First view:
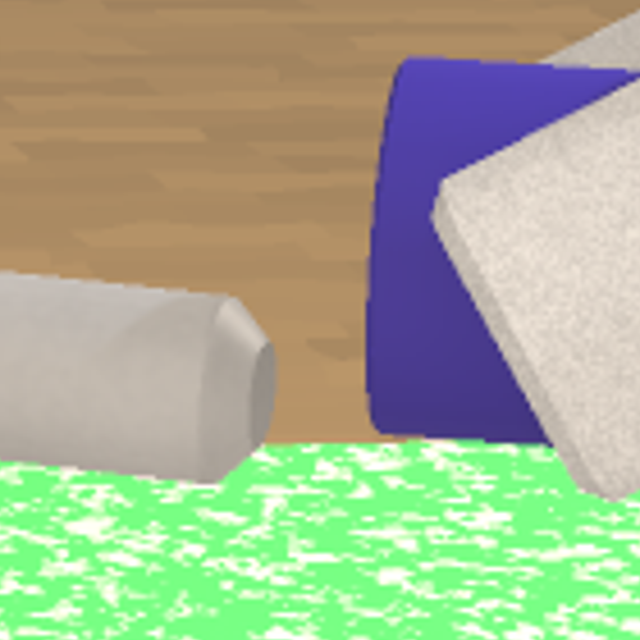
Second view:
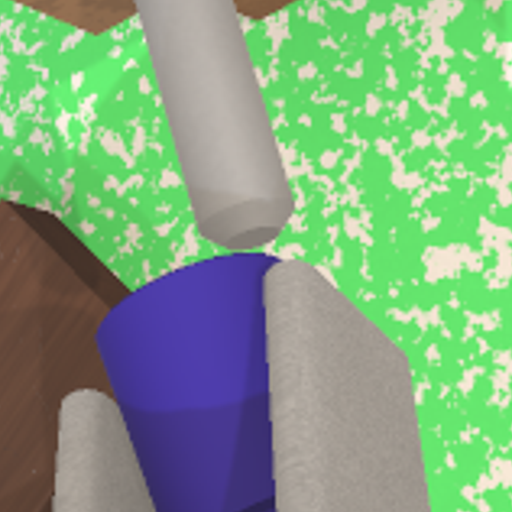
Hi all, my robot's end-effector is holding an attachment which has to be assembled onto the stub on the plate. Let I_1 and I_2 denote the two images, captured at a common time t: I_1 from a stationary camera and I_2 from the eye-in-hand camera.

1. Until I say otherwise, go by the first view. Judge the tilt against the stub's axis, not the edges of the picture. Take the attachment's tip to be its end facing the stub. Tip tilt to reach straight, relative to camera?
7° away from the camera.

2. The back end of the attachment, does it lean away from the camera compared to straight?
Yes

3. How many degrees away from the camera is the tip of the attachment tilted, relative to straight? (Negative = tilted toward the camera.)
-7°

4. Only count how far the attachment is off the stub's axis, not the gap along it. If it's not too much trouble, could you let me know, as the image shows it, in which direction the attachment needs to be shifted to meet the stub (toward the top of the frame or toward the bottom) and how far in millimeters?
Toward the bottom of the frame, 8 mm

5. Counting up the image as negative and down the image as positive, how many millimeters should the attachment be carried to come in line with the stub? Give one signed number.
+8 mm

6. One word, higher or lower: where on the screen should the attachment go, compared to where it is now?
lower

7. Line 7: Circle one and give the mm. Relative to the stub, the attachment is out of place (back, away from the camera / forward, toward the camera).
Forward, toward the camera, 5 mm

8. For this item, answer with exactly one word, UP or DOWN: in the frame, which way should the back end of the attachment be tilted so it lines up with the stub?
DOWN
